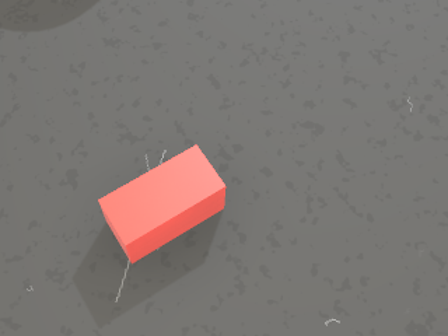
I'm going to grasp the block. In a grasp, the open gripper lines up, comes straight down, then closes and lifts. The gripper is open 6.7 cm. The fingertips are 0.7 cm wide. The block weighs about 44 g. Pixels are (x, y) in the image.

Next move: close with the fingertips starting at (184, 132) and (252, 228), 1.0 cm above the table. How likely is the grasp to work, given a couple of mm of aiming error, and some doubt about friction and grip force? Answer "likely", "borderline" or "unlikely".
borderline
